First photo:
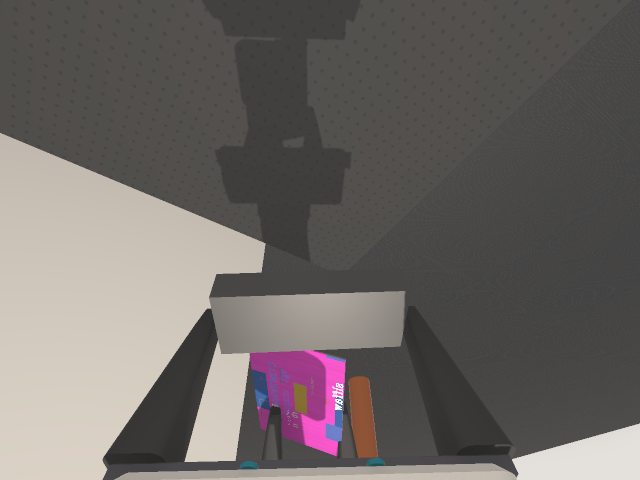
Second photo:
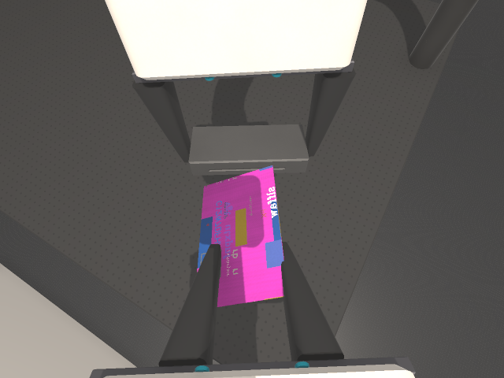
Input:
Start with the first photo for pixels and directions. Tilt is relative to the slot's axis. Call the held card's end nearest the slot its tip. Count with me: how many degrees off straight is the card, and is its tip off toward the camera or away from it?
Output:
2 degrees, away from the camera.
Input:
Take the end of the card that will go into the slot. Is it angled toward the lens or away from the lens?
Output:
Away from the lens
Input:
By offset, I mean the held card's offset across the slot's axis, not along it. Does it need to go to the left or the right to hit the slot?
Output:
right
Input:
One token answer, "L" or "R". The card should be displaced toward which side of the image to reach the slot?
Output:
R
